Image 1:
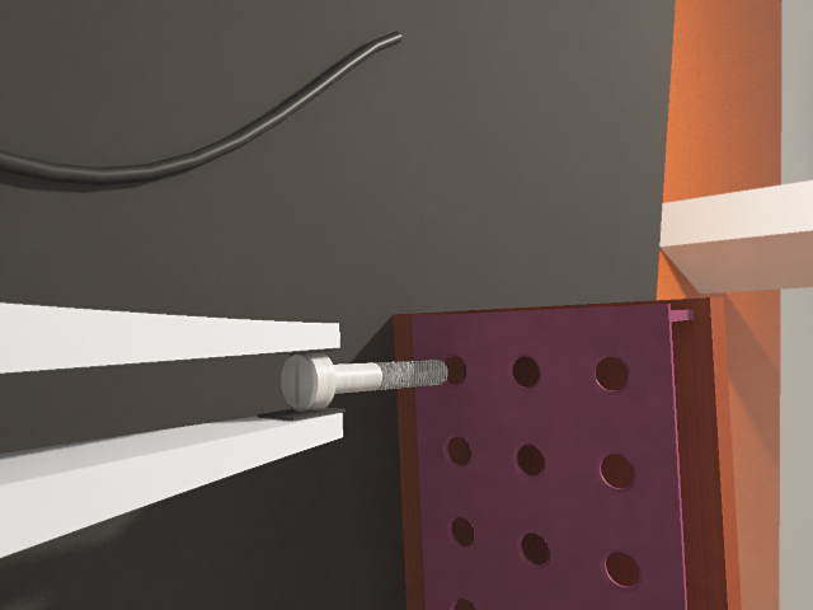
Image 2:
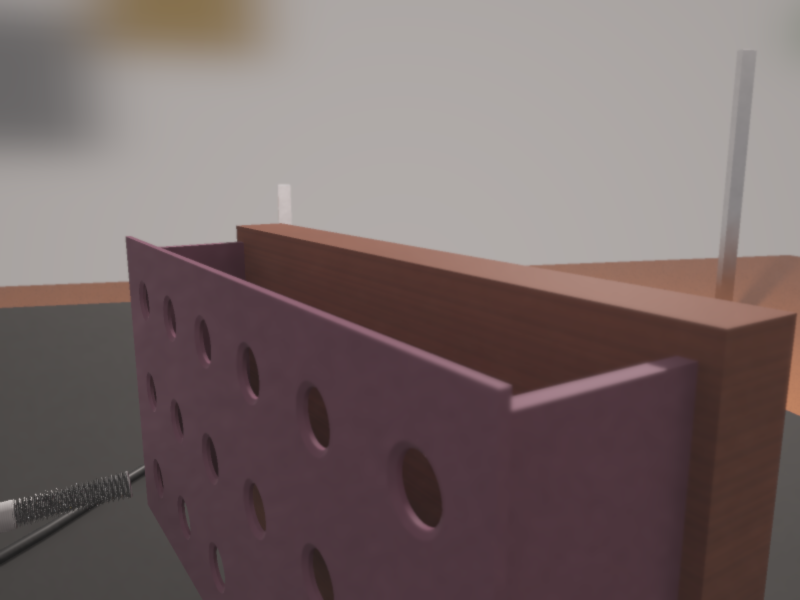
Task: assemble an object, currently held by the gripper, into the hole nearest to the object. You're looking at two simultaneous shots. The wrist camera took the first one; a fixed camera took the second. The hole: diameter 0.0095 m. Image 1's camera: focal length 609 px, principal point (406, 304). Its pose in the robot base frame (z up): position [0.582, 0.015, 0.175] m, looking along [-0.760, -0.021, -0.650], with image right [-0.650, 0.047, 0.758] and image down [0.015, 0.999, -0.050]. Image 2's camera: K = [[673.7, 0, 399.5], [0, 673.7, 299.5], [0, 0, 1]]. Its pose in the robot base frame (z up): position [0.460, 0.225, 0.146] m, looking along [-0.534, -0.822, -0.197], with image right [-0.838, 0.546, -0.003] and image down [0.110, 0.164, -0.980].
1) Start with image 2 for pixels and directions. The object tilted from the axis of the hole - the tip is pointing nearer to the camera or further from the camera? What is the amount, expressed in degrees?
Nearer, 4°
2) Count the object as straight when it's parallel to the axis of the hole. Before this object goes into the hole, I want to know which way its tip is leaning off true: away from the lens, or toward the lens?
Toward the lens
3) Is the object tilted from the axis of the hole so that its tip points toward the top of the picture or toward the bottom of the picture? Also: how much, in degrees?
Up, 1°
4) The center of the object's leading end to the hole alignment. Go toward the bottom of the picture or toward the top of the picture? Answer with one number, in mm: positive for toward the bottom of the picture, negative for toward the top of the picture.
0.4
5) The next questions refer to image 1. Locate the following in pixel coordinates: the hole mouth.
(452, 370)
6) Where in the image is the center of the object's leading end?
(438, 372)
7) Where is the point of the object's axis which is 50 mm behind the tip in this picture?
(313, 380)
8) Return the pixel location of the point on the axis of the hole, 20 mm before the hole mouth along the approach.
(413, 376)
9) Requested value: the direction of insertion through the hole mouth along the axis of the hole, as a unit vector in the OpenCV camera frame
[0.65, -0.01, 0.76]
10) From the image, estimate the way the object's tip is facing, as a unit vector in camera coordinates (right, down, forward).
[0.69, 0.04, 0.73]
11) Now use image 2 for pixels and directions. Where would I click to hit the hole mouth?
(158, 478)
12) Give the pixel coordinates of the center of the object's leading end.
(129, 483)
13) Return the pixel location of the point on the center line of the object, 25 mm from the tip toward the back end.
(31, 509)
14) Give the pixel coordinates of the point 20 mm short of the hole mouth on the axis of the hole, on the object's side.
(83, 496)
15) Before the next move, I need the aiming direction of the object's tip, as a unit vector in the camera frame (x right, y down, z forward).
[0.87, -0.15, 0.48]
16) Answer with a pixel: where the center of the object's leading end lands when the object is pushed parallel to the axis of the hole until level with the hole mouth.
(158, 477)
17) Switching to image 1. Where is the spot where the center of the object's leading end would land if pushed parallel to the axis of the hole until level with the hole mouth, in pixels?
(453, 369)
